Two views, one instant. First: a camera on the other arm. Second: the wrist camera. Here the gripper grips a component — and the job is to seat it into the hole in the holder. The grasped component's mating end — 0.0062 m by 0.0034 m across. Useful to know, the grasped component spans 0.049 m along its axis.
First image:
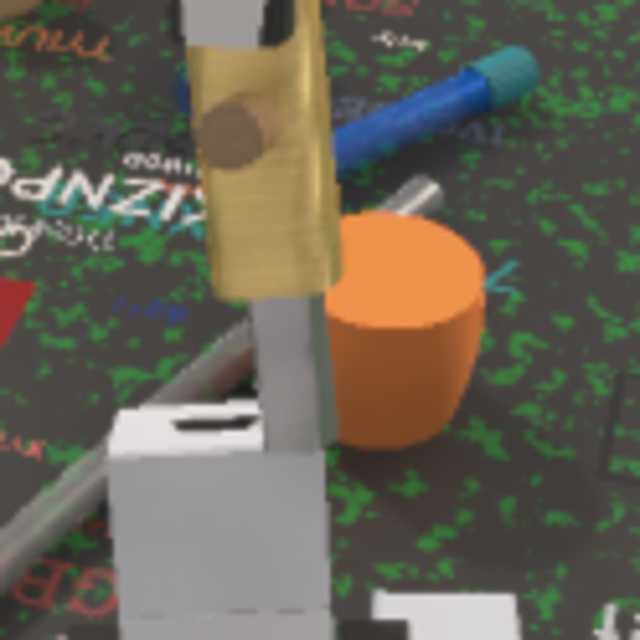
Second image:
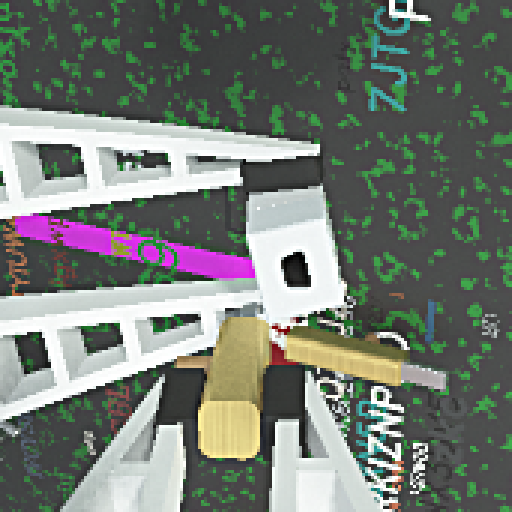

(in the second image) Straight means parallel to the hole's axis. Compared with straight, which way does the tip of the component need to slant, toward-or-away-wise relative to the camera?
Toward the camera

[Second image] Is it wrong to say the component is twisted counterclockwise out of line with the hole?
Yes

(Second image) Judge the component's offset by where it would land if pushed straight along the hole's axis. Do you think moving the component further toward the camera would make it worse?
No

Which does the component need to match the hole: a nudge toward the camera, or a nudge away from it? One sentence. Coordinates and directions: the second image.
It needs a nudge toward the camera.

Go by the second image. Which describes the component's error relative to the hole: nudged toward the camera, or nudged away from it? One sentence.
It's nudged away from the camera.

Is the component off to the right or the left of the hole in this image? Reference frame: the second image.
The left

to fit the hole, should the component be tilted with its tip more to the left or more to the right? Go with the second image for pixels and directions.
left

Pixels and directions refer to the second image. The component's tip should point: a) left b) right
a
